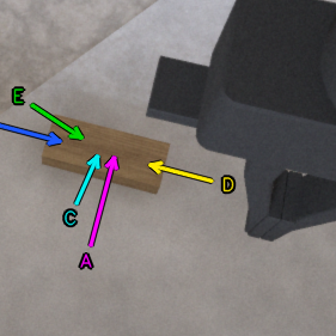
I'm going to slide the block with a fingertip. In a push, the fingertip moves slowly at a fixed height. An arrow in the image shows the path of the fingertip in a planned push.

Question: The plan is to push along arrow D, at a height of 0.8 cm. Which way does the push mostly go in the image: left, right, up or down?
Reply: left

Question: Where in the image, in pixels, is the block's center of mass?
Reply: (105, 154)

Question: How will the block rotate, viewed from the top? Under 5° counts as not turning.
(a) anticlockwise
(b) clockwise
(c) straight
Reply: c
